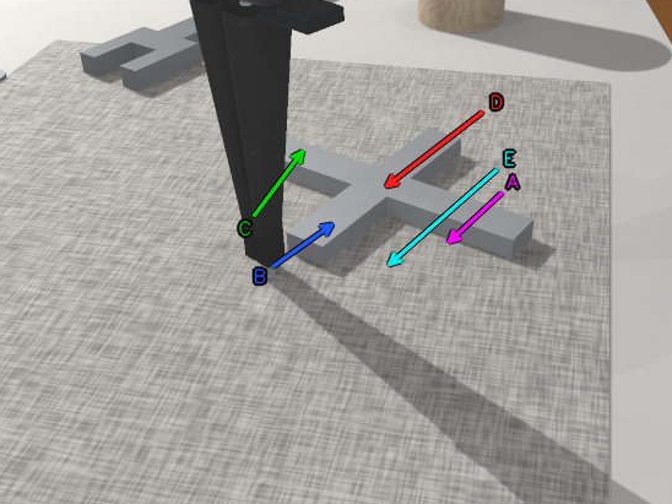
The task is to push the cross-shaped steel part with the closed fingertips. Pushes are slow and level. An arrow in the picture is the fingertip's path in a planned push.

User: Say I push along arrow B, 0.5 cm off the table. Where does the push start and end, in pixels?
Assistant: From [273, 266] to [331, 224]

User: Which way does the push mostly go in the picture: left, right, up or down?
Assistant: right

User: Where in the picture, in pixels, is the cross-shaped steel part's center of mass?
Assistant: [381, 190]

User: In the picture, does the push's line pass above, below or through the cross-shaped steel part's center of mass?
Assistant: Through it

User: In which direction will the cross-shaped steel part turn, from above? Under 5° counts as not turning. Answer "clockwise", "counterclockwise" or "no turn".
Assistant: no turn
